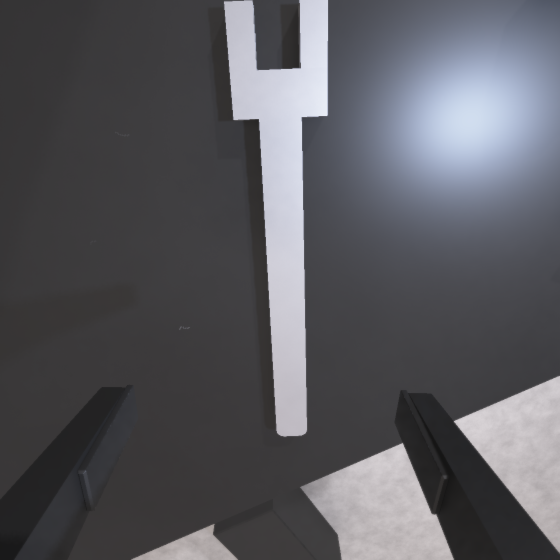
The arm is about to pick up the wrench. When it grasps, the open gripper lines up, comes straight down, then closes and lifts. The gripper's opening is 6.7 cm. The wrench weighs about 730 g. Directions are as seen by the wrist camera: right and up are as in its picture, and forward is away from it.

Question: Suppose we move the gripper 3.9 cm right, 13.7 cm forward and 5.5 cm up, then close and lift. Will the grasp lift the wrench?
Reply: No

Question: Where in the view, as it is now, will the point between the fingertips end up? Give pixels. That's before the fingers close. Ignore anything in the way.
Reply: (337, 243)

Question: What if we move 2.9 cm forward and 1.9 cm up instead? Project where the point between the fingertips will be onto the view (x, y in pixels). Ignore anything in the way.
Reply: (270, 318)

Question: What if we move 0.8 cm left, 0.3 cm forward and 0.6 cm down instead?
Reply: (238, 421)

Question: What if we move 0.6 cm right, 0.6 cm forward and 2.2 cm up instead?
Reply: (290, 314)

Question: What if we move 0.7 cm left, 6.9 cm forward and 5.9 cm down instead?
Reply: (258, 485)
